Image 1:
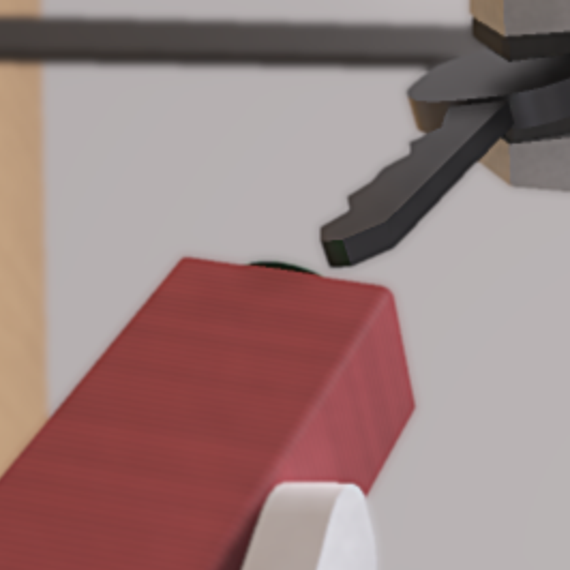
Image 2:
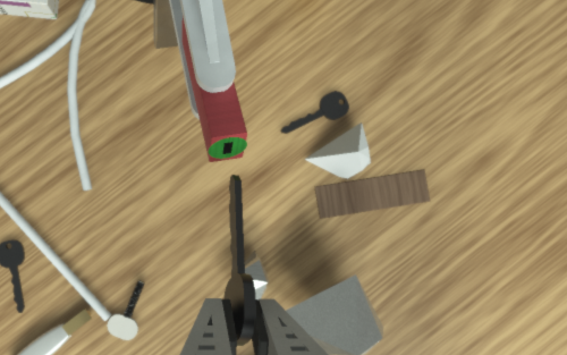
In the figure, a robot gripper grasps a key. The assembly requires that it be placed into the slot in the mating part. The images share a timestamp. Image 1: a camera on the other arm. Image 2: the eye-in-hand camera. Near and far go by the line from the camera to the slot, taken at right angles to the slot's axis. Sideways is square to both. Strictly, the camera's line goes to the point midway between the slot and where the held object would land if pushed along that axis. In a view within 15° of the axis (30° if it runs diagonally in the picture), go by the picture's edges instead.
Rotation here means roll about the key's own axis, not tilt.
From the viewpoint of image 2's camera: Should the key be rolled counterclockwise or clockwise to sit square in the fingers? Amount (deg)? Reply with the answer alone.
13 deg counterclockwise

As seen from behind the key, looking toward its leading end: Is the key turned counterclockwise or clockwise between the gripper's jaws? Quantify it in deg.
13 deg clockwise

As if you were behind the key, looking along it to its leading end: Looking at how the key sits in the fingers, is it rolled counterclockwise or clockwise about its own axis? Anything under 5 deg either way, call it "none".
clockwise

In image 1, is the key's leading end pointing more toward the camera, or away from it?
toward

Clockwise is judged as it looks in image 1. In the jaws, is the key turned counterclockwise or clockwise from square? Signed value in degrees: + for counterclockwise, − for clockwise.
13
